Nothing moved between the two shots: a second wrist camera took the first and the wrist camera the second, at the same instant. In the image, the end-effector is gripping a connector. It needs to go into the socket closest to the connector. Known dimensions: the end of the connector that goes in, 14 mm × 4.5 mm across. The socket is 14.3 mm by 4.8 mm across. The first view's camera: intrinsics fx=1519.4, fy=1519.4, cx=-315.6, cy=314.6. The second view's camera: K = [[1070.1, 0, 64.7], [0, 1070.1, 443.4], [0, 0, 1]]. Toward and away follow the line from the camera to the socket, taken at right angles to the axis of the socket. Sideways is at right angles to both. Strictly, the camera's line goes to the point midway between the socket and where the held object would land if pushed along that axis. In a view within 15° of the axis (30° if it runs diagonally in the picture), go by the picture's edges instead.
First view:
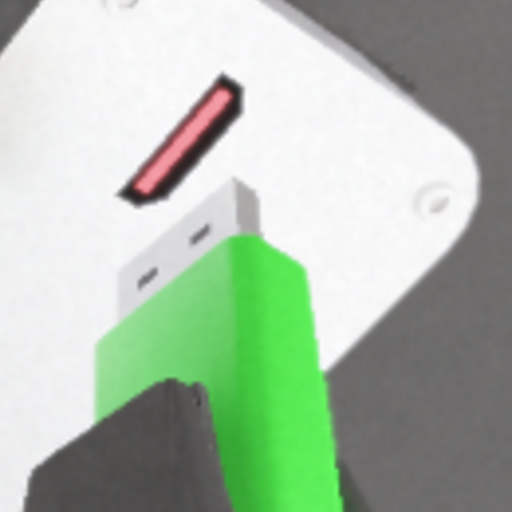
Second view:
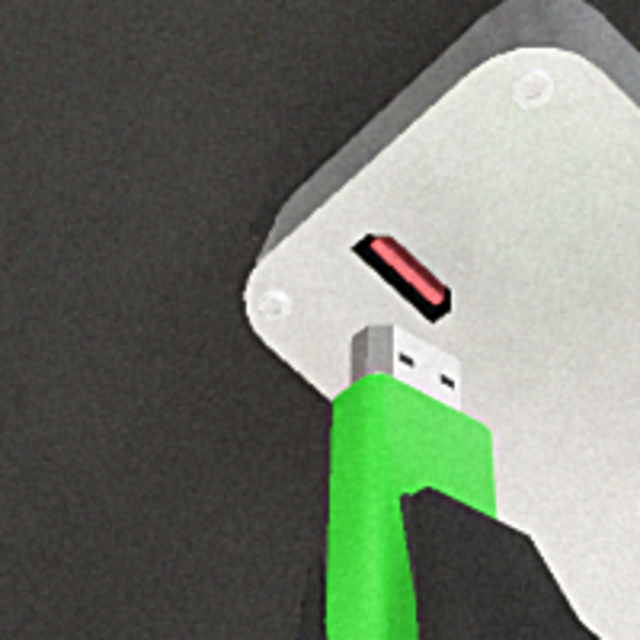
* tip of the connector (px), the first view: [192, 236]
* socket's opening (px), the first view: [186, 146]
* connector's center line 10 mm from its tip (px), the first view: [197, 318]
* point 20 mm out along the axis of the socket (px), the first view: [279, 262]
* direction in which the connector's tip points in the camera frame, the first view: [0.19, -0.69, 0.69]
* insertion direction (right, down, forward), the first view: [-0.09, -0.55, 0.83]
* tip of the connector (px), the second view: [411, 350]
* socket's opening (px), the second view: [406, 275]
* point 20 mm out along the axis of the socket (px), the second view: [383, 366]
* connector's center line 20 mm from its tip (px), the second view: [414, 499]
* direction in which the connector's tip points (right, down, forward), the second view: [0.16, -0.83, 0.53]
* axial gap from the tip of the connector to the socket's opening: 11.0 mm
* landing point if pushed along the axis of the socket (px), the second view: [422, 301]
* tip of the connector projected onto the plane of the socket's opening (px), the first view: [147, 174]

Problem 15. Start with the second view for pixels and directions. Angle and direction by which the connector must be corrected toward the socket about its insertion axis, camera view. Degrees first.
2.5° clockwise

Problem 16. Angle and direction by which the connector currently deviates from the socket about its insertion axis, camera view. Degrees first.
2.5° counterclockwise

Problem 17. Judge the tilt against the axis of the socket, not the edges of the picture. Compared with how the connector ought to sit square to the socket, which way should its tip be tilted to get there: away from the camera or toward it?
Away from the camera

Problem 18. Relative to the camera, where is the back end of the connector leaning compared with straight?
Away from the camera

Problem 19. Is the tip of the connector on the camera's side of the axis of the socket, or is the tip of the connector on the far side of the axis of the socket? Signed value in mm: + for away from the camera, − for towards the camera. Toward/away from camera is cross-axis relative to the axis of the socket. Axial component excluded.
3.2

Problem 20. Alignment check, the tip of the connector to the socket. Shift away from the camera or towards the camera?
towards
